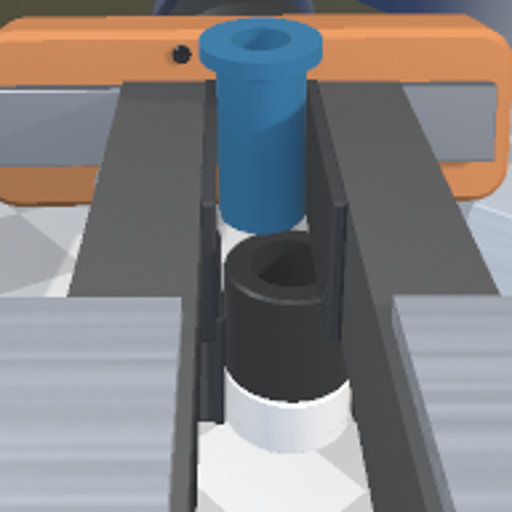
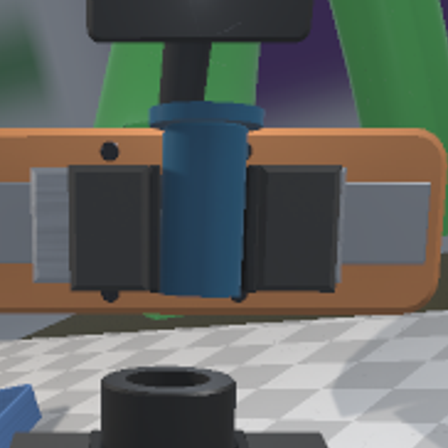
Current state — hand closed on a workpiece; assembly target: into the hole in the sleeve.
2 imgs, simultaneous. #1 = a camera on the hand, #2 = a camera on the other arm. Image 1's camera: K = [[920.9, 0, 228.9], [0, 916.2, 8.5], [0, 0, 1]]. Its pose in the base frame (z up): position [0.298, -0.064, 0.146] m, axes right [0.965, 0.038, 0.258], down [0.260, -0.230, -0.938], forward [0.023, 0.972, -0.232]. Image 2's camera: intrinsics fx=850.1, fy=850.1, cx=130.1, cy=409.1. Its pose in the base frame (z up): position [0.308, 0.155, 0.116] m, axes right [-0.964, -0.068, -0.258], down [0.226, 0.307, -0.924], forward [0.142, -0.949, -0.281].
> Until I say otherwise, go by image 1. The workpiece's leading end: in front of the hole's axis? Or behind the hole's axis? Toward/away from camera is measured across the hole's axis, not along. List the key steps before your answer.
Image 1: tip at (262, 210), hole at (290, 262)
Image 2: tip at (199, 294), hole at (168, 378)
Let g be the gap along the axis, d the offset away from image 1's camera, and s the offset to the right in image 1
s ≈ -3.8 mm
In image 1 it looks 6.3 mm out along the axis: 0.84 g + 0.54 d + 0.01 s = 6.3
In image 2 it looks 11.2 mm out along the axis: 0.98 g - 0.21 d + 0.01 s = 11.2
Solving: g = 10.5 mm, d = -4.6 mm
Final answer: in front
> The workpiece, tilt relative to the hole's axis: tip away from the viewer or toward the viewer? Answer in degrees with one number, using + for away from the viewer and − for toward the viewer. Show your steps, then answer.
If it were straight, the workpiece would be seen about 60° from end-on
It's seen about 58° from end-on
Its back end leans 60 - 58 = 2° toward the viewer, so its tip points away from the viewer
Final answer: 2
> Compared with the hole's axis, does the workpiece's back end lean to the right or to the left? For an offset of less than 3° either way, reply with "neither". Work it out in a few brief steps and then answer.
Tip at (262, 210)
20 mm back along its center line: (260, 64)
If it were straight, that would be at (264, 61)
The difference has a component of 3.3 px to the left
At about 8.44 px/mm, that's 3.3 / 8.44 = 0.4 mm
Its back end leans asin(0.4 / 20) = 1° that way, so its tip points to the right
Final answer: neither
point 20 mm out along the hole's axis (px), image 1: (293, 125)
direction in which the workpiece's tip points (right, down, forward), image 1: [0.02, 0.94, 0.34]
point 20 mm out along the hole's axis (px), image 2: (169, 221)
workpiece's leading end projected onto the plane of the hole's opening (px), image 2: (197, 371)
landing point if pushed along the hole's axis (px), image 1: (261, 281)
